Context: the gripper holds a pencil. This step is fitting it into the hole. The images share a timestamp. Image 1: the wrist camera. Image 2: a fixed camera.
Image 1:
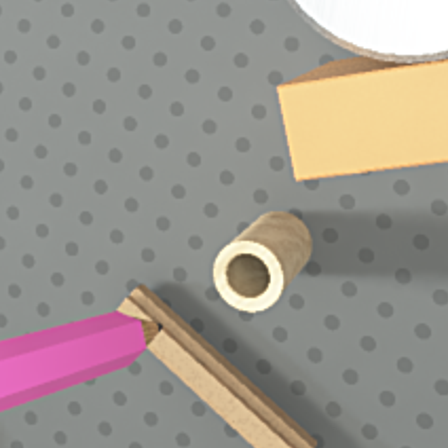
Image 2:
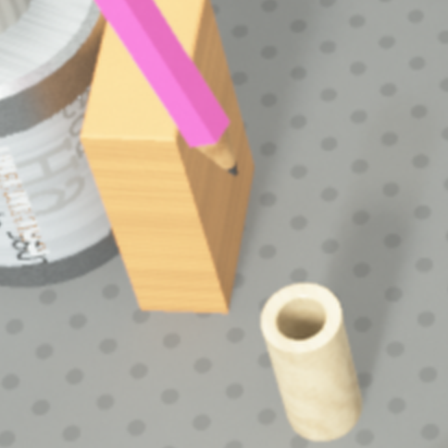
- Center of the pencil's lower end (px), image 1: (160, 326)
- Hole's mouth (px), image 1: (247, 276)
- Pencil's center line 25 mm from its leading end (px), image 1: (110, 341)
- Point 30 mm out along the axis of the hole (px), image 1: (218, 306)
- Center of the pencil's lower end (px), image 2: (235, 174)
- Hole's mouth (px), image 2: (301, 318)
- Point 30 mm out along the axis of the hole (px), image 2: (282, 245)
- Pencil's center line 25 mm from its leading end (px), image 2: (194, 110)
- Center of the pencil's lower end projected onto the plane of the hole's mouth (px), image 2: (279, 330)
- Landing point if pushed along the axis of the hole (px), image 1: (231, 260)
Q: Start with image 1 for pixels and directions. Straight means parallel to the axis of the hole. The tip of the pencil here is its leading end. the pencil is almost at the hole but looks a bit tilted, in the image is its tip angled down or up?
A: its tip is angled down.
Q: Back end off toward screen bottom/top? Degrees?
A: Toward screen top, 8°
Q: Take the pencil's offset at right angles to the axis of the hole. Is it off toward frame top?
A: Yes
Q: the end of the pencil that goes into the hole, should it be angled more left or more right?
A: left
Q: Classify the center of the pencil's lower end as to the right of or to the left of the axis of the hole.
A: Left
